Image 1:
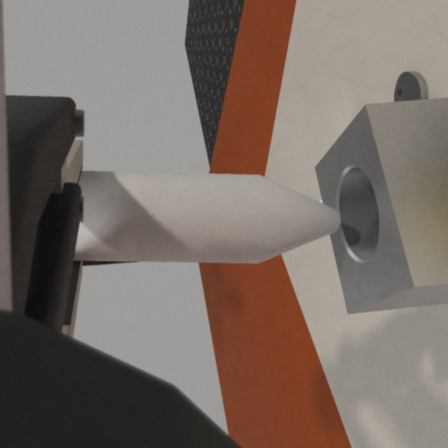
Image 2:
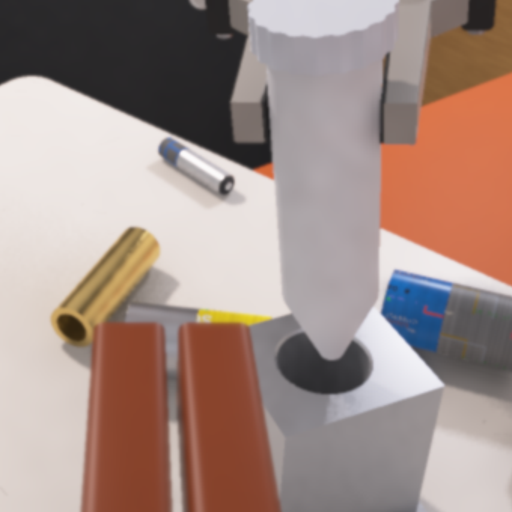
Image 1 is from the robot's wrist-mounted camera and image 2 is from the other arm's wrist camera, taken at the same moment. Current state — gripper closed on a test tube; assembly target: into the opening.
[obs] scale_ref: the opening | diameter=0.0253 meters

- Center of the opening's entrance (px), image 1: (355, 214)
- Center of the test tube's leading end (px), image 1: (335, 220)
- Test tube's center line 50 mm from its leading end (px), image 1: (155, 217)
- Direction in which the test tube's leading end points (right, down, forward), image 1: [1.00, 0.02, 0.05]
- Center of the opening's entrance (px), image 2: (323, 359)
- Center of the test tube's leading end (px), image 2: (331, 351)
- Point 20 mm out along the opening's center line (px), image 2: (329, 303)
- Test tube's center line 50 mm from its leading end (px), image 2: (327, 201)
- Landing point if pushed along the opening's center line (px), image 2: (330, 364)
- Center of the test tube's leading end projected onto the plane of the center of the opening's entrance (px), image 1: (352, 218)
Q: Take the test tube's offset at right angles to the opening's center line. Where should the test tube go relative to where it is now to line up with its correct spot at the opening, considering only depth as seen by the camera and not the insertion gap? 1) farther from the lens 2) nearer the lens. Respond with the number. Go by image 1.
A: 2
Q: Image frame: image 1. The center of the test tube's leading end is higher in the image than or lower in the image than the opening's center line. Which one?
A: Lower
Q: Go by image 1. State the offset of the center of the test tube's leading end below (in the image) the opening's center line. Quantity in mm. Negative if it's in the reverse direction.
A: 1
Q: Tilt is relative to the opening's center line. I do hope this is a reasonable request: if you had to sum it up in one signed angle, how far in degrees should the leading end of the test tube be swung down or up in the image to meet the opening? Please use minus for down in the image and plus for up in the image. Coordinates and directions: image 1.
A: +6°
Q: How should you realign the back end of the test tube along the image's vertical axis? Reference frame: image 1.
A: Tilt it down
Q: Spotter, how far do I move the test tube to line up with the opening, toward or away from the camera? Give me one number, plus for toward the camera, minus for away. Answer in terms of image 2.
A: -2 mm
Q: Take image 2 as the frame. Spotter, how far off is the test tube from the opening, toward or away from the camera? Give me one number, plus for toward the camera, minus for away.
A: +2 mm
